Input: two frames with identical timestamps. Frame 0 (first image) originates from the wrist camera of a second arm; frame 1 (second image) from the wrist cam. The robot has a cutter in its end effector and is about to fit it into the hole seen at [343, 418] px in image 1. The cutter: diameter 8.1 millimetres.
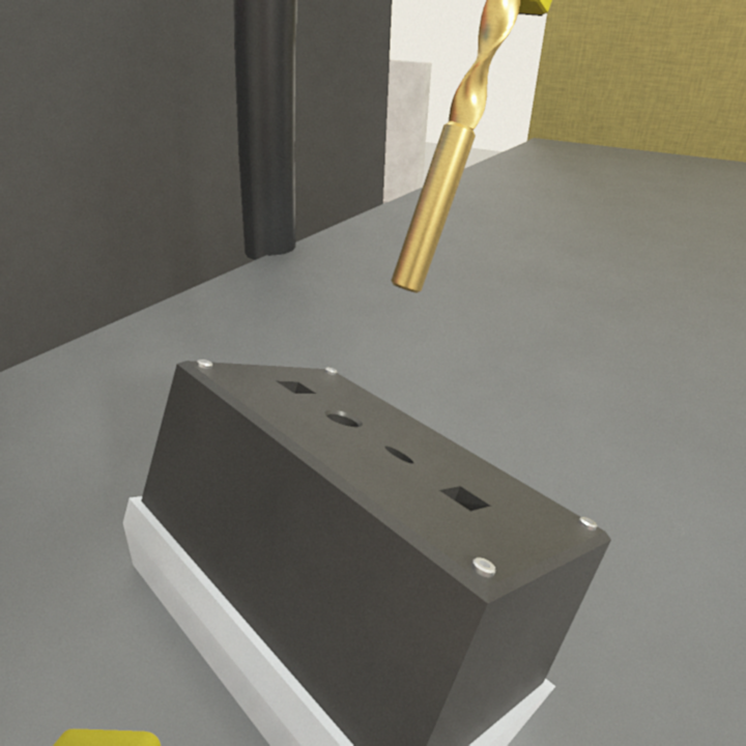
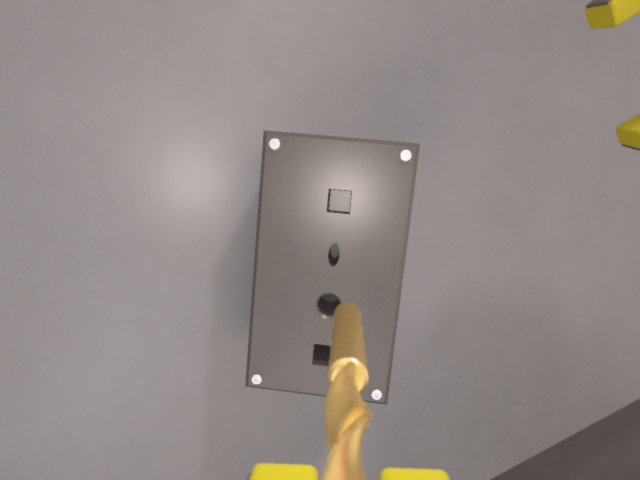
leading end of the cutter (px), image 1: (405, 288)
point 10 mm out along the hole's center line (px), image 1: (354, 386)
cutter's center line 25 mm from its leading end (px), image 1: (438, 190)
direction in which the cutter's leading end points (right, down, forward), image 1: [-0.32, 0.92, 0.23]
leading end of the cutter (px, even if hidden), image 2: (347, 314)
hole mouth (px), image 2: (328, 305)
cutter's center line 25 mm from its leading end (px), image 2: (347, 347)
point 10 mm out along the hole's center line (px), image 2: (327, 313)
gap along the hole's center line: 41.5 mm
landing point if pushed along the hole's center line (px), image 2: (347, 282)
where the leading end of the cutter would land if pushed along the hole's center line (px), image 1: (354, 436)
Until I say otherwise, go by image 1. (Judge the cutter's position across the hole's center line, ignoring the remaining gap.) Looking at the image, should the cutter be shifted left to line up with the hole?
Yes
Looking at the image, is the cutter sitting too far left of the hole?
No
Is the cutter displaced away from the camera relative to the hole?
No
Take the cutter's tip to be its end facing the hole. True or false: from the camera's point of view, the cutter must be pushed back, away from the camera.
True
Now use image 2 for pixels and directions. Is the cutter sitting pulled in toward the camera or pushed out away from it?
Pulled in toward the camera, 11.0 mm.
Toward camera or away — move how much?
11.0 mm away from the camera.
